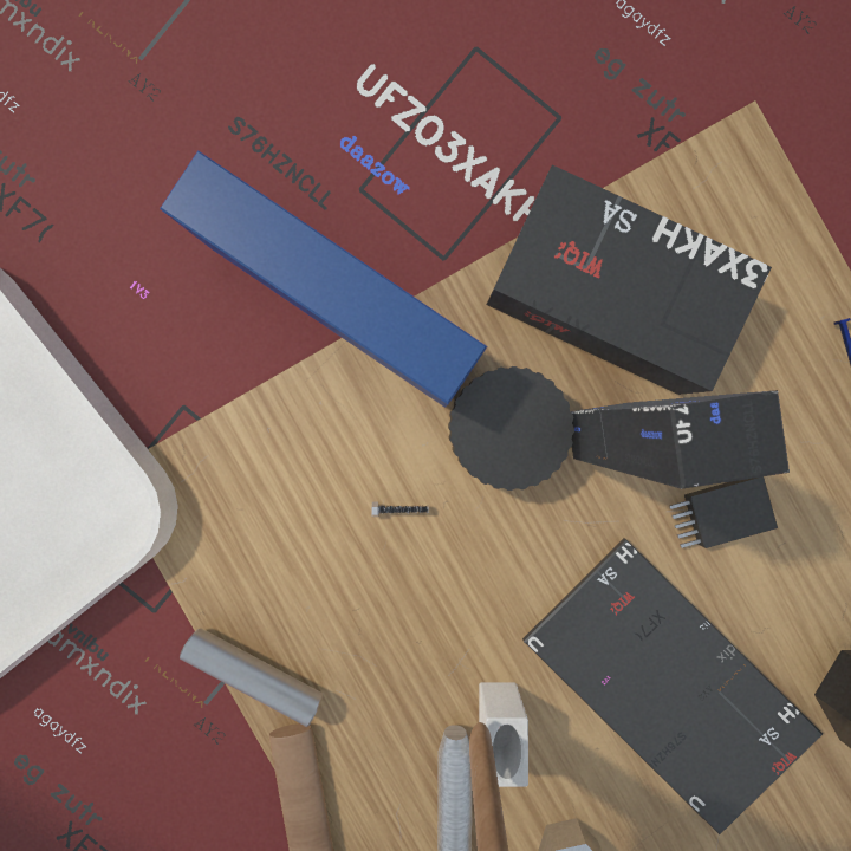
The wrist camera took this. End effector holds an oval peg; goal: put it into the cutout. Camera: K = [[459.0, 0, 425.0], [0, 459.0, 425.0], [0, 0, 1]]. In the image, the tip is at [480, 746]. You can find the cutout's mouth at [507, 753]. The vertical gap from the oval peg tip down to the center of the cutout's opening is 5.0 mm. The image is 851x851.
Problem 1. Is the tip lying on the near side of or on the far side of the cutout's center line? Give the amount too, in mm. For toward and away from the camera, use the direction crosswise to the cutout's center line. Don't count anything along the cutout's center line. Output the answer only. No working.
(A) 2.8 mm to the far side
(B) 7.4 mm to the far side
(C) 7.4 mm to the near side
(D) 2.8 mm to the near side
C

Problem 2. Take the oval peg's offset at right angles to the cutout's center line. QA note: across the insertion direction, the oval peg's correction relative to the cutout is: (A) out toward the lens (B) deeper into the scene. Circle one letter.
B

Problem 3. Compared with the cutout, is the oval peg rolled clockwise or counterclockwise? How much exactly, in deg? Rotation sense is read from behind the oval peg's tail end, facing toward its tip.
Clockwise, 0.2 deg

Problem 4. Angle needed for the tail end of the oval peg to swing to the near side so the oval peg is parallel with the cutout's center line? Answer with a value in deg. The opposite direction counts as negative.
1.4

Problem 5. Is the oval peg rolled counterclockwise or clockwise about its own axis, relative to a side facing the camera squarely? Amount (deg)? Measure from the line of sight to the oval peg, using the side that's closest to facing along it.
Clockwise, 6.8 deg
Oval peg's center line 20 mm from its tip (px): [487, 803]
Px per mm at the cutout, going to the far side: 3.2
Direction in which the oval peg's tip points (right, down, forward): [0.03, -0.04, 1.00]
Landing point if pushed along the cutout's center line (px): [478, 734]
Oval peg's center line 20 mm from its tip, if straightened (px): [488, 801]
